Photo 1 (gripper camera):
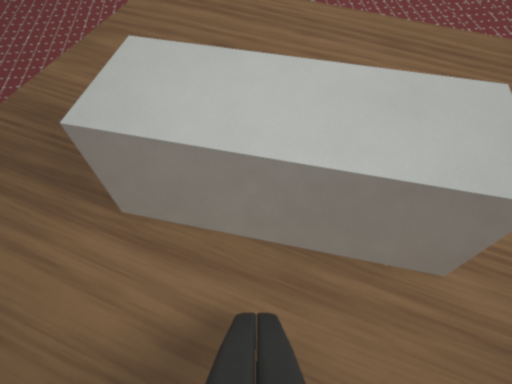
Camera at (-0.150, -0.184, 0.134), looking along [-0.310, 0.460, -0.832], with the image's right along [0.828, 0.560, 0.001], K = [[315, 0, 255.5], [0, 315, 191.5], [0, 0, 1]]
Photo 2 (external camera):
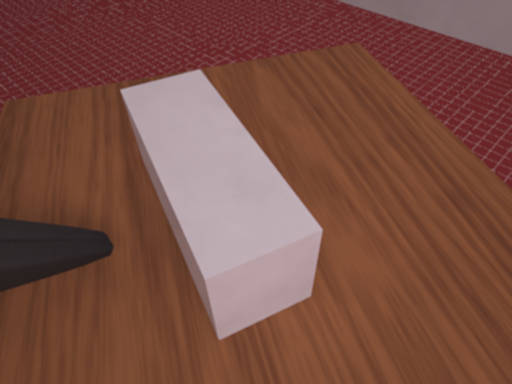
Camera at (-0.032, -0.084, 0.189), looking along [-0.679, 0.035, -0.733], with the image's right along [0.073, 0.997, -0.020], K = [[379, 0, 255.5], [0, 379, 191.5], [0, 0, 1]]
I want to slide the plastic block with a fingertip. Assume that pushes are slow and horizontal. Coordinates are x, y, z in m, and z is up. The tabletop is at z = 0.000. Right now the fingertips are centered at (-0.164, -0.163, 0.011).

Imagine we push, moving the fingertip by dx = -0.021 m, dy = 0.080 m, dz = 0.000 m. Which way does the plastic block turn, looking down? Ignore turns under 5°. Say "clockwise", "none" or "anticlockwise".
anticlockwise

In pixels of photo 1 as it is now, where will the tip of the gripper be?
(311, 156)

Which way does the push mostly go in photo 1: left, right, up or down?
up

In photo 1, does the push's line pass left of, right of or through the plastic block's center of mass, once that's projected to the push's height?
Right of it

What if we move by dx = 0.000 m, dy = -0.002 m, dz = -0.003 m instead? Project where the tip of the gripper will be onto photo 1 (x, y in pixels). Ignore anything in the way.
(253, 323)
